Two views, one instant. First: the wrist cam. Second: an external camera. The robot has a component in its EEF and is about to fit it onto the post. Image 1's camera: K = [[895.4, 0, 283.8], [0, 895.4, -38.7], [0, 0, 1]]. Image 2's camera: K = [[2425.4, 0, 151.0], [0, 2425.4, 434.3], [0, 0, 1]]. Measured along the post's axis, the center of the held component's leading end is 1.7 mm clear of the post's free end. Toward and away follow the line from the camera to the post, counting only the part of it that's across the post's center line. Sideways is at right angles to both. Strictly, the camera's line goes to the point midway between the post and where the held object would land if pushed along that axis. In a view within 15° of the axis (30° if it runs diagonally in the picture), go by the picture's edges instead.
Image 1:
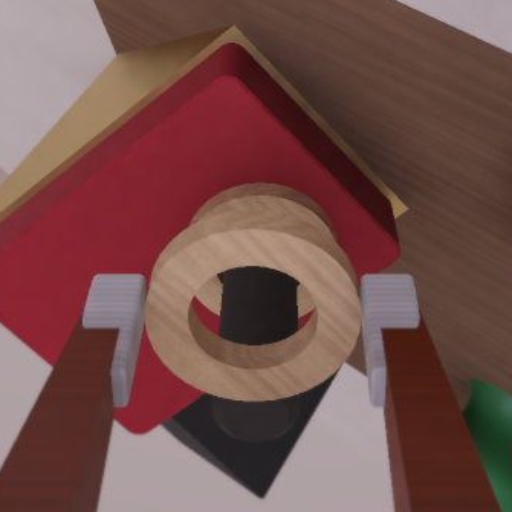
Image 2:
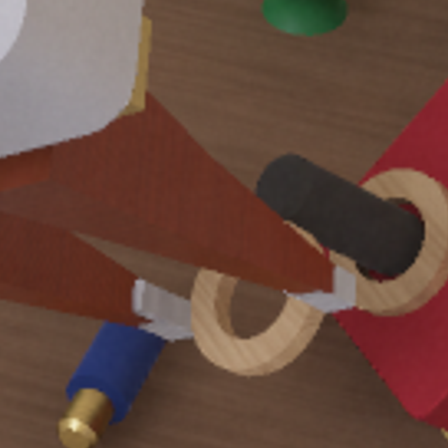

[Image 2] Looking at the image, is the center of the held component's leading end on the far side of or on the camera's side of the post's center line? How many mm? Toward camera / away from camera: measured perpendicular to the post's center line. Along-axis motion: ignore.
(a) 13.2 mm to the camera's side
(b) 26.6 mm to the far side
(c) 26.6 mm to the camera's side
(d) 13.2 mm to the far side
a
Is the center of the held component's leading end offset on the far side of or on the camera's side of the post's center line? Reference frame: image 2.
Camera's side
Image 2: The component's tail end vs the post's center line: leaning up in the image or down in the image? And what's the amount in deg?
Up, 1 deg
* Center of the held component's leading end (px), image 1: (253, 296)
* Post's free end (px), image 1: (255, 416)
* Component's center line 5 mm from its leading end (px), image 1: (252, 317)
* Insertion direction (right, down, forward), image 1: [0.00, -0.33, 0.94]
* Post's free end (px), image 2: (277, 185)
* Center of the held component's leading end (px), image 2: (266, 300)
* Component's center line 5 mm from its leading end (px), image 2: (252, 293)
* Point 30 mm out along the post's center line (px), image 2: (192, 142)
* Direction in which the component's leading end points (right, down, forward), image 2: [0.65, 0.26, 0.72]
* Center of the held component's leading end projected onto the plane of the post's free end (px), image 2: (271, 302)
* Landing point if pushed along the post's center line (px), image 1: (254, 289)
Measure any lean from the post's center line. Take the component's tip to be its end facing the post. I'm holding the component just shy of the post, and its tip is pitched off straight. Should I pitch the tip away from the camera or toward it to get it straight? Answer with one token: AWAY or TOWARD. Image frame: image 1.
AWAY
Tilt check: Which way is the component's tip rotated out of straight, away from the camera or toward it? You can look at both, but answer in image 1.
The tip is rotated 2° toward the camera.
